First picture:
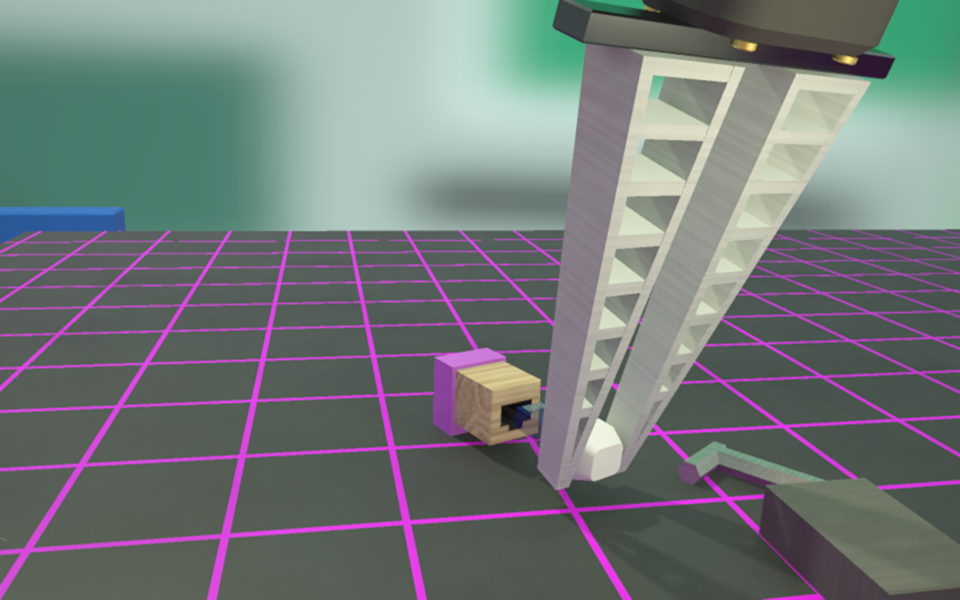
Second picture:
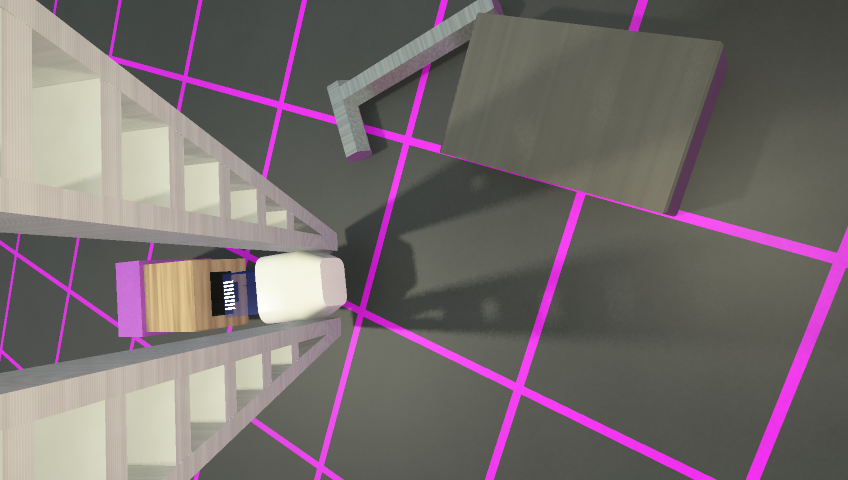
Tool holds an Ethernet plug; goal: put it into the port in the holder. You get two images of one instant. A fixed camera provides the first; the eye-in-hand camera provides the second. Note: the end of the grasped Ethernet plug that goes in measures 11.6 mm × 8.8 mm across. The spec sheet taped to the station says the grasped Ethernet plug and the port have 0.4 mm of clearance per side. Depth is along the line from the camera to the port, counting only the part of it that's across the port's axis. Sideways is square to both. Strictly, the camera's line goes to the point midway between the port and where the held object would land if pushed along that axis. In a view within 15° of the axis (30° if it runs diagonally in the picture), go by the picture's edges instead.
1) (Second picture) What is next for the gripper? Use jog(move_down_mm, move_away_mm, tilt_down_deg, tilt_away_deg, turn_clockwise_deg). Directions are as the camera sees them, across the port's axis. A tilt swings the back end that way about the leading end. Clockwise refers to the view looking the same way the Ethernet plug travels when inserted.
jog(-0.8, 2.7, 4, -5, -2)
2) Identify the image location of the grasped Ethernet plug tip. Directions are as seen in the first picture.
x=529, y=413
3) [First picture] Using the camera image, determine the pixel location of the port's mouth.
x=516, y=412
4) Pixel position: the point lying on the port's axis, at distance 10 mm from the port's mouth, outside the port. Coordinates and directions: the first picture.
x=535, y=423
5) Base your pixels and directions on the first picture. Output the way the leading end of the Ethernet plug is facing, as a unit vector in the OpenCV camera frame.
[-0.60, -0.30, 0.74]
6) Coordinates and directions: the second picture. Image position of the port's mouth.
x=221, y=293
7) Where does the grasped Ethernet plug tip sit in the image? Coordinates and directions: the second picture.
x=232, y=295
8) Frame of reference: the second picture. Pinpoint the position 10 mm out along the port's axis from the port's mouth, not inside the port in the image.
x=246, y=292
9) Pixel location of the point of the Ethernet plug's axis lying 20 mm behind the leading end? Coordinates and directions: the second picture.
x=289, y=287
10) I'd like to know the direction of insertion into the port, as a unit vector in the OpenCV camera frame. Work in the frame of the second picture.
[-0.85, 0.08, 0.51]
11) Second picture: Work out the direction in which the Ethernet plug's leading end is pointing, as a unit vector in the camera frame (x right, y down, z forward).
[-0.89, 0.14, 0.44]
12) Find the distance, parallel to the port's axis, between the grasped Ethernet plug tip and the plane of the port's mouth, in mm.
7.7 mm
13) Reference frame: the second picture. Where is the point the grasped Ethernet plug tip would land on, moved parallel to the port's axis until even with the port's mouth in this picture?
x=214, y=296
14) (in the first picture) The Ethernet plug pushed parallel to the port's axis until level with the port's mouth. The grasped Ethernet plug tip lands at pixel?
x=514, y=405
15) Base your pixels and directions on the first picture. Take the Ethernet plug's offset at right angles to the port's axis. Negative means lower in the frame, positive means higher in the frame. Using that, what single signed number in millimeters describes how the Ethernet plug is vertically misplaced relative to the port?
+1.9 mm
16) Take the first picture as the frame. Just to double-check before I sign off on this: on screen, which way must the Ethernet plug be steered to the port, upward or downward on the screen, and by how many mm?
Downward, 1.9 mm
